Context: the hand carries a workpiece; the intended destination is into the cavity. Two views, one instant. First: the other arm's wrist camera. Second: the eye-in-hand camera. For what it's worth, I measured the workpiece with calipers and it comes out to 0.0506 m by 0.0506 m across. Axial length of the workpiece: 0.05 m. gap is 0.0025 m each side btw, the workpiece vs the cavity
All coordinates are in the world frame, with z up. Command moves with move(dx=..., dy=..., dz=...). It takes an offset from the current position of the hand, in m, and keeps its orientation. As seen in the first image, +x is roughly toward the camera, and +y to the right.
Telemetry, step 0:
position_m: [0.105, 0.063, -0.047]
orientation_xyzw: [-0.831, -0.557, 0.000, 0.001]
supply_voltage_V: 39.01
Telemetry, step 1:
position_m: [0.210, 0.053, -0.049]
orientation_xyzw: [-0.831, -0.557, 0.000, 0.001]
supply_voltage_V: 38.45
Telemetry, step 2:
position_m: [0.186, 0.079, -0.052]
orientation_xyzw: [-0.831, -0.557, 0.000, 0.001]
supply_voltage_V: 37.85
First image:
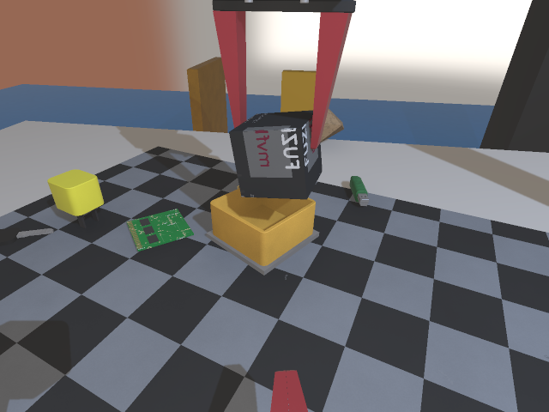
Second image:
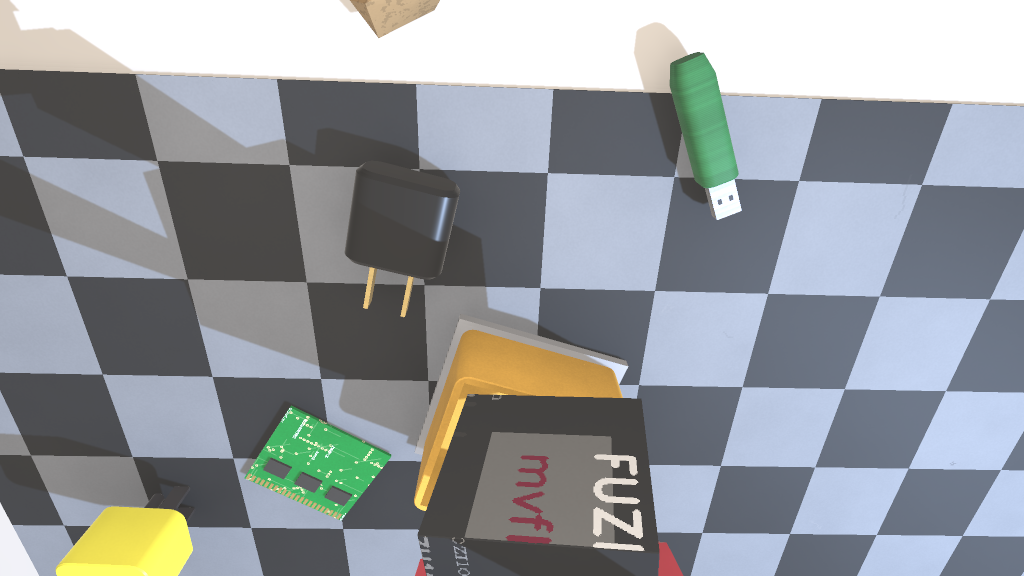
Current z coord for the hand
-0.052
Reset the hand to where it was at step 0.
move(dx=-0.081, dy=-0.016, dz=0.005)
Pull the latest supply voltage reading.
37.85 V
